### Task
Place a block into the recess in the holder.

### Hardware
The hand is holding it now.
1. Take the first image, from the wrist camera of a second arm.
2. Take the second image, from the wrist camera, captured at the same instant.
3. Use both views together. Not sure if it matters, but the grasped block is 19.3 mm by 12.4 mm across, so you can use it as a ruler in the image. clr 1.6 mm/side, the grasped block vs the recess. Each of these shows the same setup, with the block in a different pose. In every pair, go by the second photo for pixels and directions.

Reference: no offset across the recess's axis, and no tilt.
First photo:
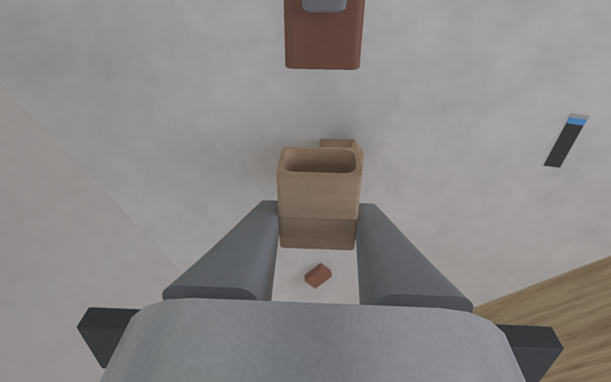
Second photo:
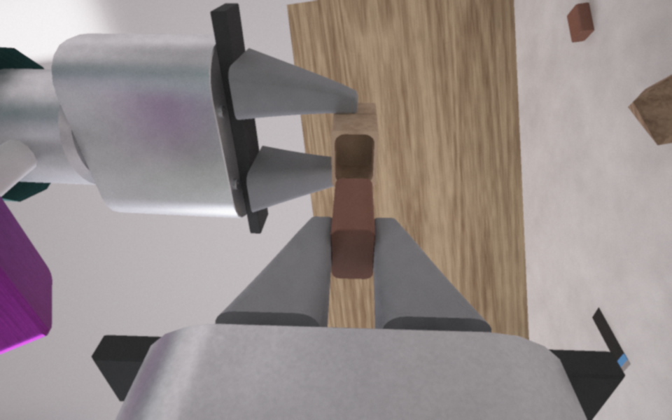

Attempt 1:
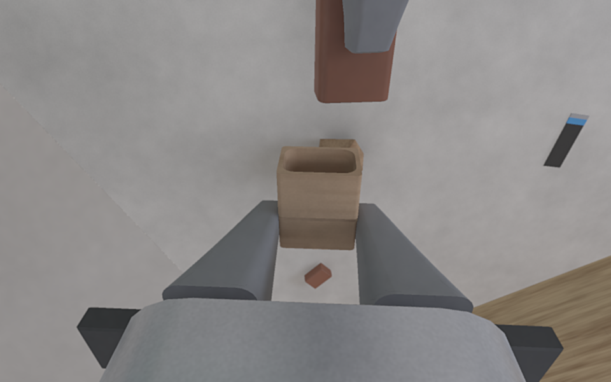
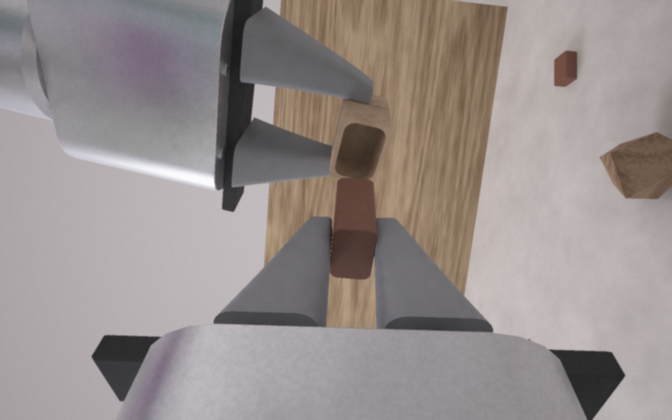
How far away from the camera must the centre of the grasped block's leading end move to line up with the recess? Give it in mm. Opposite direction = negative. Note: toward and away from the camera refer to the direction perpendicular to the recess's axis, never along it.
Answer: -7.7
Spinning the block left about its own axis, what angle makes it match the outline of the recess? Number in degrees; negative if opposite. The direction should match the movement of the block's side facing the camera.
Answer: -9
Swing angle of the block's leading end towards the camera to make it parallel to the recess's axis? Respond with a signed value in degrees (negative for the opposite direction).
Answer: 0
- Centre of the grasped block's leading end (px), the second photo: (353,202)

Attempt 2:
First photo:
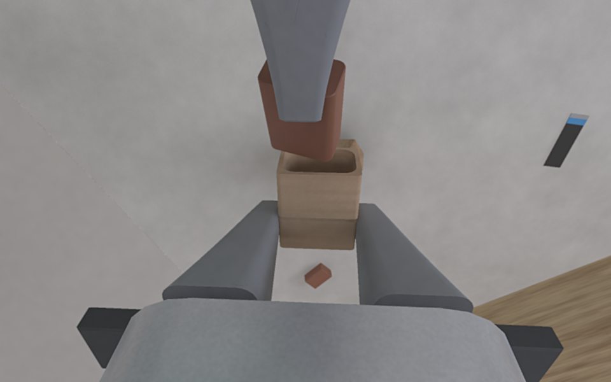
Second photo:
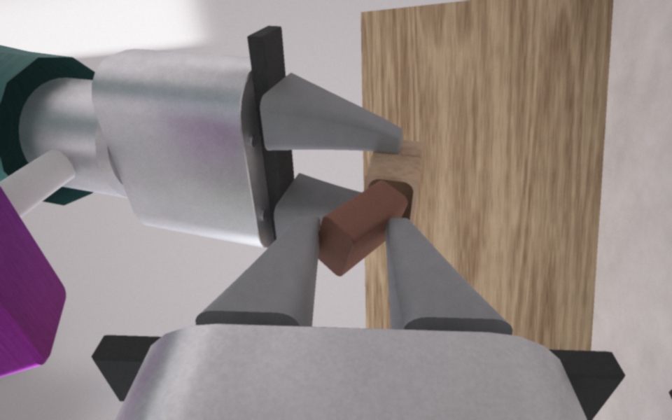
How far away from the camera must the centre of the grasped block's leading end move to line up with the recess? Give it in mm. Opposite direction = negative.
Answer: 4.3
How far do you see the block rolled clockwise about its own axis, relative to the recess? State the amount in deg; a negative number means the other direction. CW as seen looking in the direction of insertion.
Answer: 16
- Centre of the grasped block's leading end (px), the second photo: (386,208)

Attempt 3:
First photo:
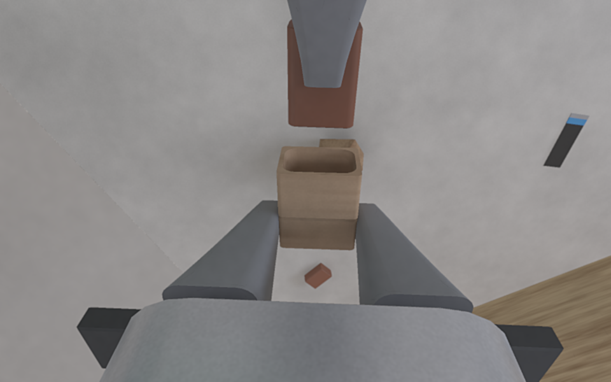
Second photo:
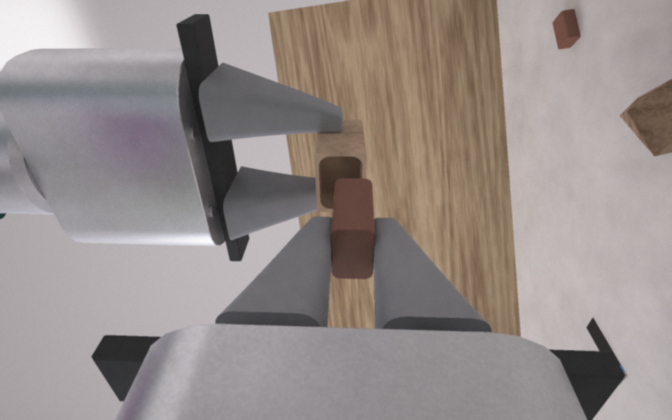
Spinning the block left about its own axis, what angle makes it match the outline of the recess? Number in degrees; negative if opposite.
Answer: 0
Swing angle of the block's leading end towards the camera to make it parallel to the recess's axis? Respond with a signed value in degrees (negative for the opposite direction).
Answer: -1
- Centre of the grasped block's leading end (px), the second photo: (353,202)

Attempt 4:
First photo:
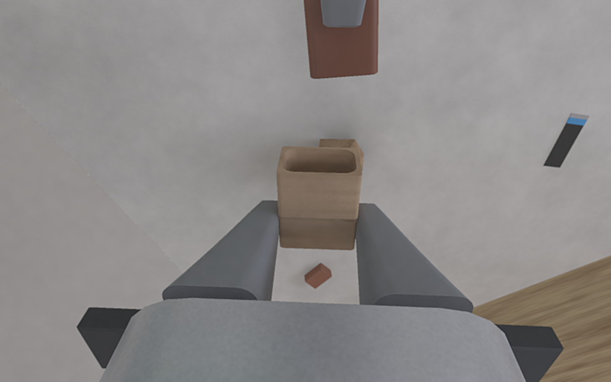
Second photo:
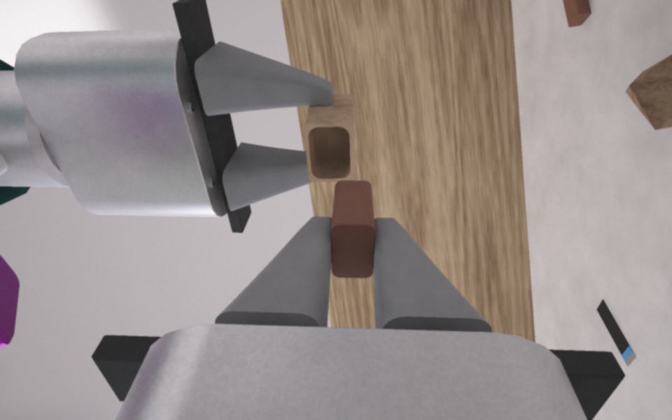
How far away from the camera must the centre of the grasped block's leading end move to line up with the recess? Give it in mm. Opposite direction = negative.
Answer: -5.5
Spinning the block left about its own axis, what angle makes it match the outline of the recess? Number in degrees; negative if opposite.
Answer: 2
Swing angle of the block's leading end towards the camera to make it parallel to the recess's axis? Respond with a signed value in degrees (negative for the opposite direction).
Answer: 6
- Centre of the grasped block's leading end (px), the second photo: (352,205)
